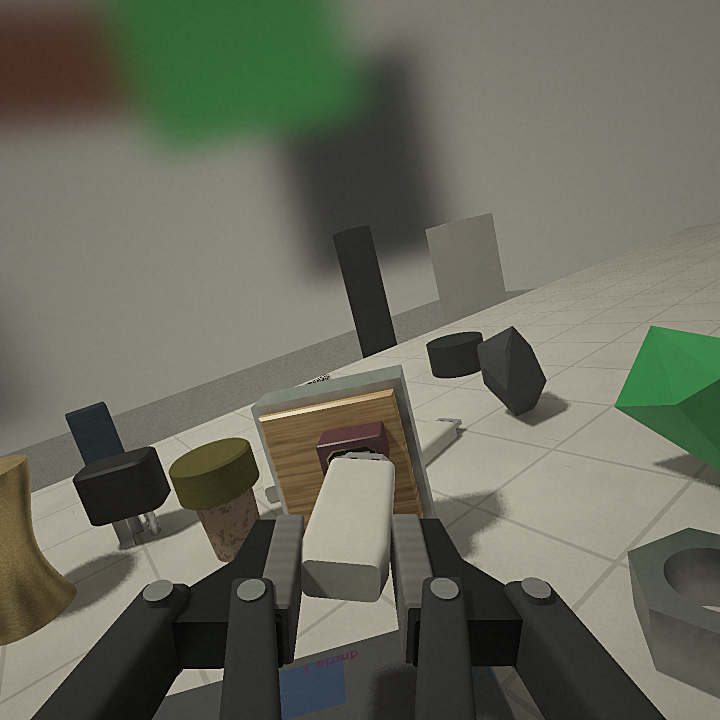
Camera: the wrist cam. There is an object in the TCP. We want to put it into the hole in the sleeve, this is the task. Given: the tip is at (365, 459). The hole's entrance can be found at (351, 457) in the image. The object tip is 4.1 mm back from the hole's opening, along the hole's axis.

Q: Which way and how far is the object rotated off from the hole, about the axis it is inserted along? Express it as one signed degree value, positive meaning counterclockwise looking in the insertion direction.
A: -15°

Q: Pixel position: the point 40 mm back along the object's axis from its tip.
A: (347, 547)

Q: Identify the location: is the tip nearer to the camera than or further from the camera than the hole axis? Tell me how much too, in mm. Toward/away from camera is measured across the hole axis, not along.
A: nearer, 2.4 mm

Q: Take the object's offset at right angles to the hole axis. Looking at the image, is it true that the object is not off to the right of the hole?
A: No

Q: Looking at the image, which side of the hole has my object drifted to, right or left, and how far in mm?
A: Right, 4.2 mm

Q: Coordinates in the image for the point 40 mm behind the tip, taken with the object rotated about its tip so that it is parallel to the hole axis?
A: (347, 547)

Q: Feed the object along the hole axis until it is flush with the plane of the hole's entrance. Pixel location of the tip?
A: (366, 453)

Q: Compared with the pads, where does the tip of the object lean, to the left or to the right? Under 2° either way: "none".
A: right

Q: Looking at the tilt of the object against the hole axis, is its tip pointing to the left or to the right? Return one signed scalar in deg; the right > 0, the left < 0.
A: 0
